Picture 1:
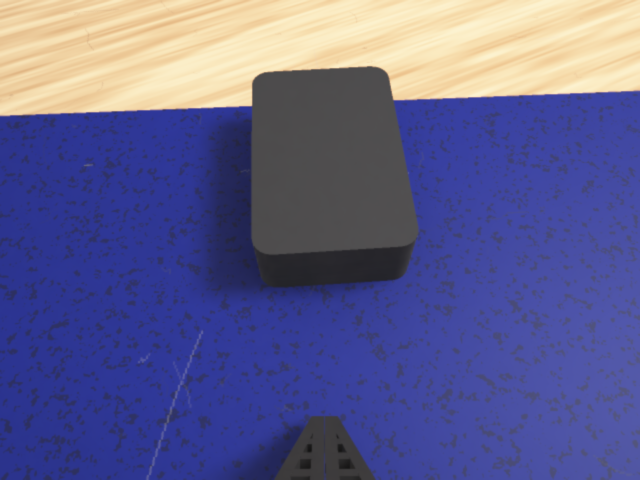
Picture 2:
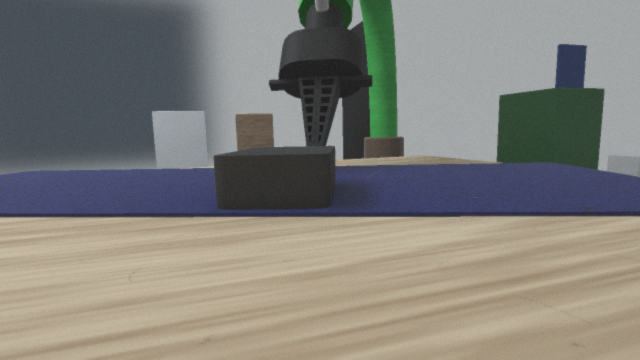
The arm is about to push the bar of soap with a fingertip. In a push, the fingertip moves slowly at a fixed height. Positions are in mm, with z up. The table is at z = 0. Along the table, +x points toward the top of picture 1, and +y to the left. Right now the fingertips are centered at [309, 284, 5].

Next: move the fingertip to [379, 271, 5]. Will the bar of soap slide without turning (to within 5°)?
No

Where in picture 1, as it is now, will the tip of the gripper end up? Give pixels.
[358, 239]

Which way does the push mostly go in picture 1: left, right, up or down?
up

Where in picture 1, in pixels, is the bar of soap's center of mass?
[327, 170]

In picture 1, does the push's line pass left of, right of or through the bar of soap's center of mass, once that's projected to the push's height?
Right of it

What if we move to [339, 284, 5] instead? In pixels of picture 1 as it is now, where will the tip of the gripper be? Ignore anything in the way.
[324, 337]

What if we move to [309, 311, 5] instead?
[243, 427]

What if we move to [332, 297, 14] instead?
[285, 347]
